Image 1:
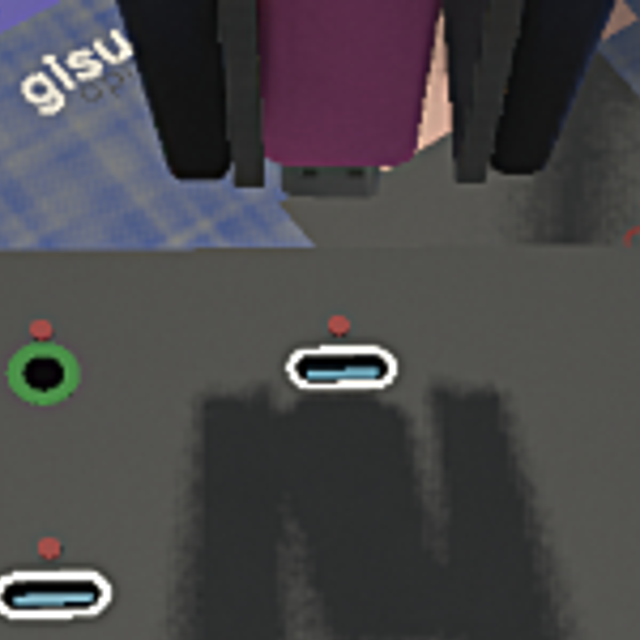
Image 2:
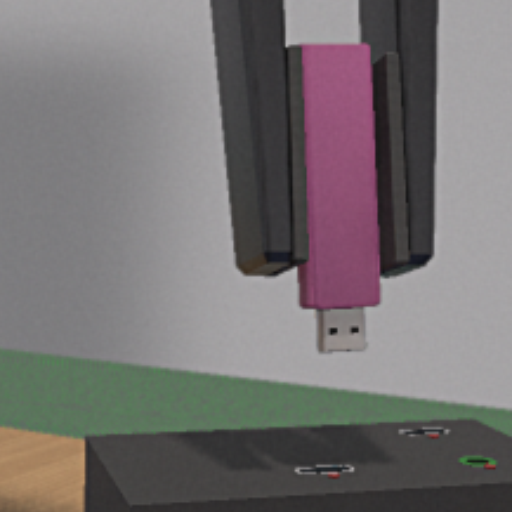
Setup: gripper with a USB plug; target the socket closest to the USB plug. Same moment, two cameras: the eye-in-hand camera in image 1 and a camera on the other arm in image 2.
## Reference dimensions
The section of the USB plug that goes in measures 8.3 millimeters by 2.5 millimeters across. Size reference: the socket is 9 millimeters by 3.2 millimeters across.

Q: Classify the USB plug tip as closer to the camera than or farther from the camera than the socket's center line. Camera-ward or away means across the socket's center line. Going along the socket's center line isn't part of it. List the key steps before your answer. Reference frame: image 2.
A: Image 2: tip at (341, 351), socket at (324, 469)
Image 1: tip at (329, 185), socket at (342, 368)
Let g be the gap along the axis, d the offset away from image 2's camera, and s the offset to the right in image 2
s ≈ 2.2 mm
In image 2 it looks 18.8 mm out along the axis: 0.97 g + 0.25 d = 18.8
In image 1 it looks 13.8 mm out along the axis: 0.58 g - 0.79 d + 0.2 s = 13.8
Solving: g = 20.0 mm, d = -2.3 mm
So: Closer
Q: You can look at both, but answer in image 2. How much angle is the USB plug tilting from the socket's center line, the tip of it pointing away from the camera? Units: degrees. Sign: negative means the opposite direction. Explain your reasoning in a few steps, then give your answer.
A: If it were straight, the USB plug would be seen about 81° from end-on
It's seen about 86° from end-on
Its upper end leans 86 - 81 = 5° farther from the camera, so its tip points closer to the camera
So: -5
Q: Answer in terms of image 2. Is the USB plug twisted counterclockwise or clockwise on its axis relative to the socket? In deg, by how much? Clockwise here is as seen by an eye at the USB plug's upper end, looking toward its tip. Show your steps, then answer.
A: Across its tip, its midline runs from (317, 352) to (365, 349)
Matched to the socket, that would run from (317, 352) to (365, 349)
So it's rolled about 0°
So: 0°
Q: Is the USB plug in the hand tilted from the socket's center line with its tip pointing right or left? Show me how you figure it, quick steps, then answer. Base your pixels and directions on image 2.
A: Tip at (341, 351)
30 mm back along its center line: (334, 163)
If it were straight, that would be at (347, 163)
The difference has a component of 13.2 px left
At about 6.28 px/mm, that's 13.2 / 6.28 = 2.1 mm
Its upper end leans asin(2.1 / 30) = 4° that way, so its tip points right
So: Right
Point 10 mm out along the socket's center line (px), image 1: (344, 296)
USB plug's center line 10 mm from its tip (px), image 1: (337, 100)
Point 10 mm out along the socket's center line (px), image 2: (326, 409)
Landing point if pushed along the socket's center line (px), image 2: (338, 473)
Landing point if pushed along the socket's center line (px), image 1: (326, 342)
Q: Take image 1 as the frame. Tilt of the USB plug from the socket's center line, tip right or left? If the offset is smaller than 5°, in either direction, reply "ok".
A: ok
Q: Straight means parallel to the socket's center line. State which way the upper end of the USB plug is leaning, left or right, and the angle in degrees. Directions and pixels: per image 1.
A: Right, 3 degrees
